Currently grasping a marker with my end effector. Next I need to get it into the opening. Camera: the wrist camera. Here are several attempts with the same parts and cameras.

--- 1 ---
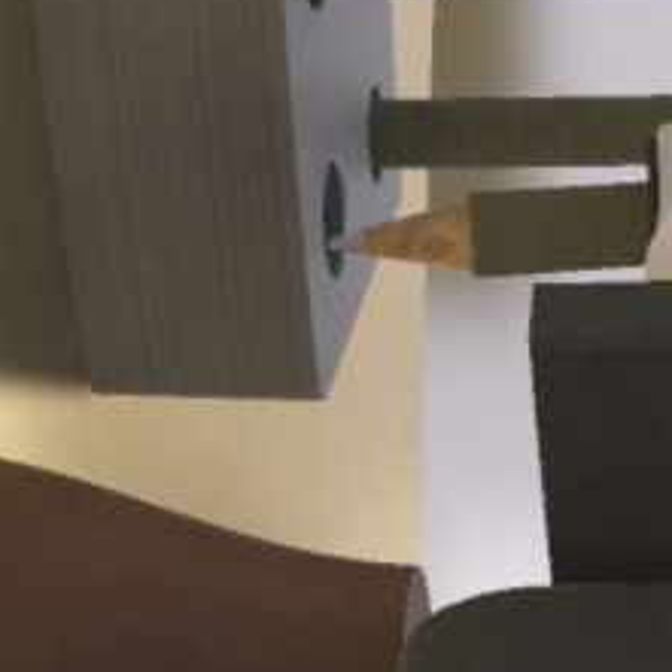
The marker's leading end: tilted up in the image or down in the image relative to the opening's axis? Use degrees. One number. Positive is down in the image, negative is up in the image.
3
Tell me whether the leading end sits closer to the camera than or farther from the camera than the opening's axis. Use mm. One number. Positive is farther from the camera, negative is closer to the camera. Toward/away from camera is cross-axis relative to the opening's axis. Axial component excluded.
-6
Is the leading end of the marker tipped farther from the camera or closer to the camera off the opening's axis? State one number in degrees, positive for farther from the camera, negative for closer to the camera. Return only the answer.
-6
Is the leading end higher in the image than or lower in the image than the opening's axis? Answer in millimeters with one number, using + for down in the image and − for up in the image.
4

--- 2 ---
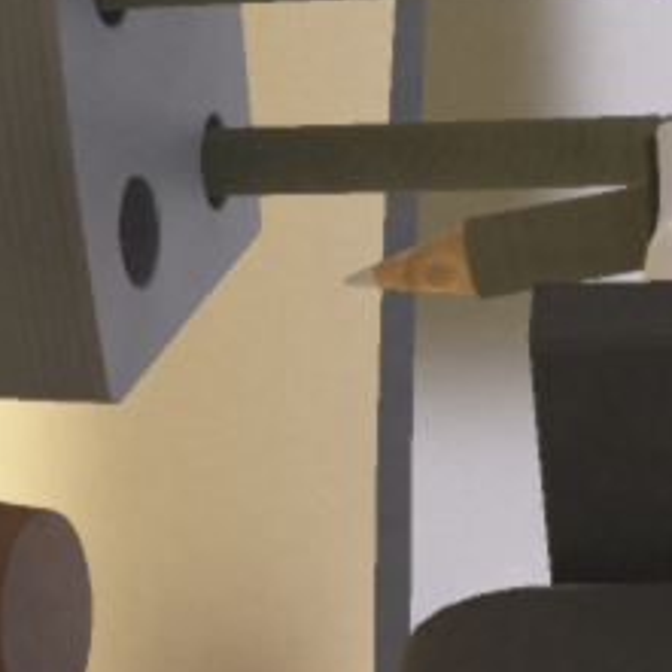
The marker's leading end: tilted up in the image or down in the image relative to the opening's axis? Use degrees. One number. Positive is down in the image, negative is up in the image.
9
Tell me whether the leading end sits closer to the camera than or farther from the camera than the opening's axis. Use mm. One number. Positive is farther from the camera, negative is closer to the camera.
4
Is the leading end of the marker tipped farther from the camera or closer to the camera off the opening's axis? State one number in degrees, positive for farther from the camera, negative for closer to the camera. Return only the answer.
5
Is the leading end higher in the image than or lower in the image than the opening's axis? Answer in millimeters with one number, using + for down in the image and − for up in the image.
8

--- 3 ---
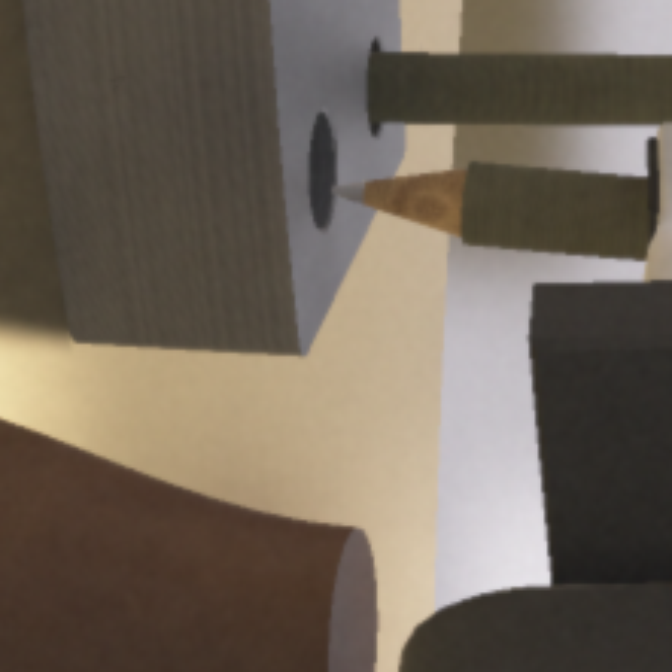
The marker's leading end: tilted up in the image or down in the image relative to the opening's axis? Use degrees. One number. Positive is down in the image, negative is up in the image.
-4
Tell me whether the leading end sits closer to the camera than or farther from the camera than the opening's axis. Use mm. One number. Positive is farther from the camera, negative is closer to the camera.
5
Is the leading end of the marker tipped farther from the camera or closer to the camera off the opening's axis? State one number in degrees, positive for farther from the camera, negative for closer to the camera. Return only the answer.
1
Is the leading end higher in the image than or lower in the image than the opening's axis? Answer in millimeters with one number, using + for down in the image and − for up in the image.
3

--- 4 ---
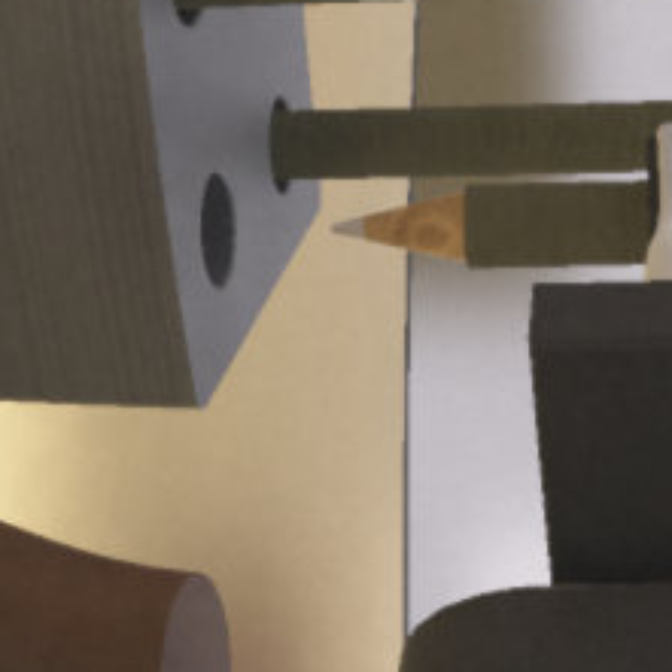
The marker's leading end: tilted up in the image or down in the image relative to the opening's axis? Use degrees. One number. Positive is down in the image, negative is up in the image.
0
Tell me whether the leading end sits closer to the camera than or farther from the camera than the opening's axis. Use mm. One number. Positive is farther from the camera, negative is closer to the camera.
0
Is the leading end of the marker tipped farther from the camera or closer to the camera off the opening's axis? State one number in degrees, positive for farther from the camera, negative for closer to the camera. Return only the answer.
0
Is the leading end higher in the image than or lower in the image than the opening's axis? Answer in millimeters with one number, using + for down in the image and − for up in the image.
0

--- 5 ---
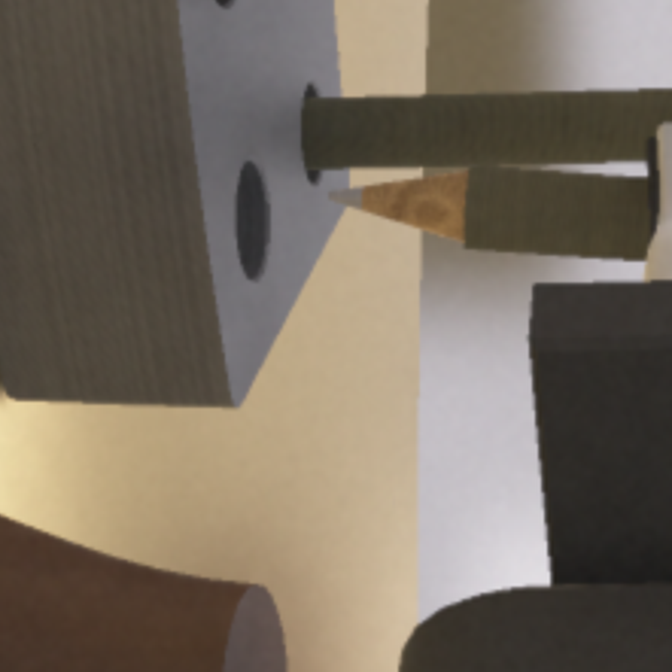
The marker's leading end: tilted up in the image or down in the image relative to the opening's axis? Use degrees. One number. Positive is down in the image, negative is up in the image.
-6
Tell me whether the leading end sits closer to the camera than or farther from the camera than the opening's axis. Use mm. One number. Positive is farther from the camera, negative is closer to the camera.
5
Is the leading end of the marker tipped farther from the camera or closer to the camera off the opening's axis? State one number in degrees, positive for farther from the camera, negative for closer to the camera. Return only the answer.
-3
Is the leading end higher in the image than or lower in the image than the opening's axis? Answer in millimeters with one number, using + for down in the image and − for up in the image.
-3

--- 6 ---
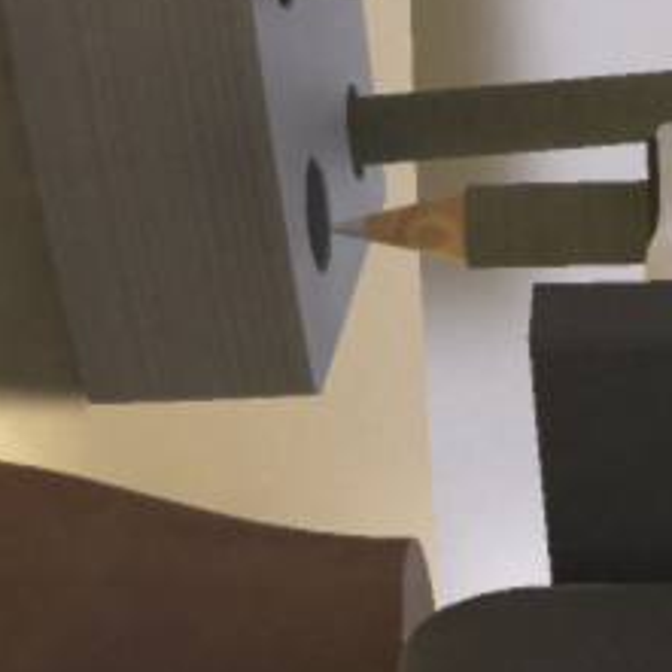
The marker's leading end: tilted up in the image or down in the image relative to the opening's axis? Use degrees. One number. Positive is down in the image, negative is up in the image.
-3
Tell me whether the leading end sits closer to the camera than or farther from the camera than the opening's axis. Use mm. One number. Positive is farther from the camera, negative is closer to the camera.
0
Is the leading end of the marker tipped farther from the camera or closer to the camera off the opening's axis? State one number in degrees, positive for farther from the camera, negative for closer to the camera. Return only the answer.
2
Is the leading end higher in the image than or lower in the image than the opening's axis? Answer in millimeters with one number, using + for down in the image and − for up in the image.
2

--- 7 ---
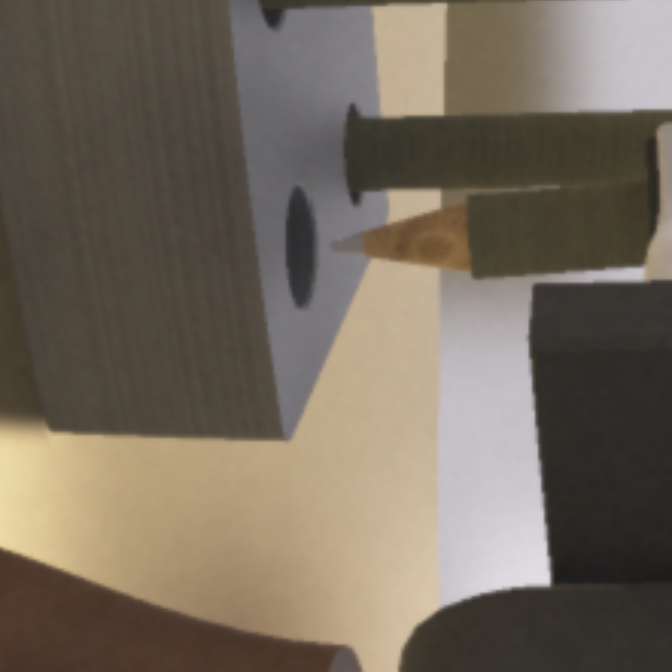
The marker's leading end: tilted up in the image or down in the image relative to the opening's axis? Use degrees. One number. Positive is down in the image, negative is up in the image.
3
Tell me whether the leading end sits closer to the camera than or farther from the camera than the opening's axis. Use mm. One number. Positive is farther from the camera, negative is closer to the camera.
7
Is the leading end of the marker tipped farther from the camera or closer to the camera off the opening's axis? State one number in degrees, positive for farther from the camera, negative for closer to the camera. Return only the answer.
-4
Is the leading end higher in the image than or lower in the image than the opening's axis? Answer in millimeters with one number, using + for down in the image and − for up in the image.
0

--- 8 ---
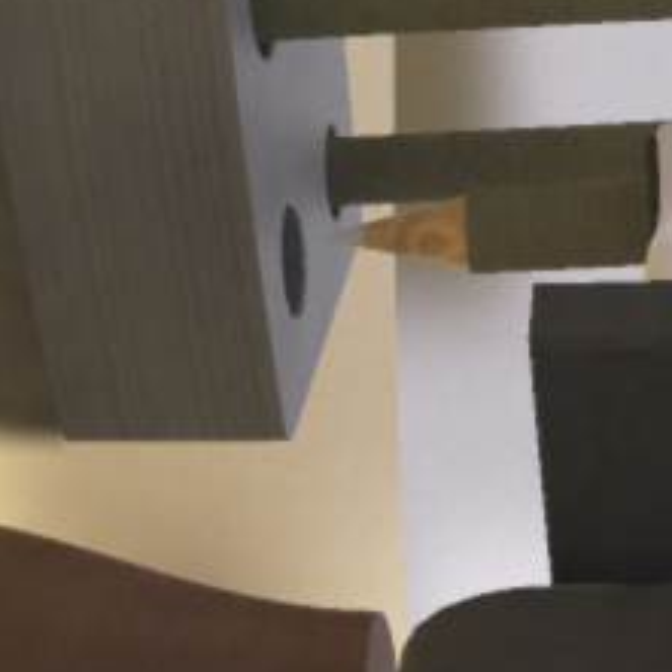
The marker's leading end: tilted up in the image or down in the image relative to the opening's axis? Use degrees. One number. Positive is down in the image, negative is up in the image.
0
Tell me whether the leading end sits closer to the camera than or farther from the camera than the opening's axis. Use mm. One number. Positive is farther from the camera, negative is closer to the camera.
-5
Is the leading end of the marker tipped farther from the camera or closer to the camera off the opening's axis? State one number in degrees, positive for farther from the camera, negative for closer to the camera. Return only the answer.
0
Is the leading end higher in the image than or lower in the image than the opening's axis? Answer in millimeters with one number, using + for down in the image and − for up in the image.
-3
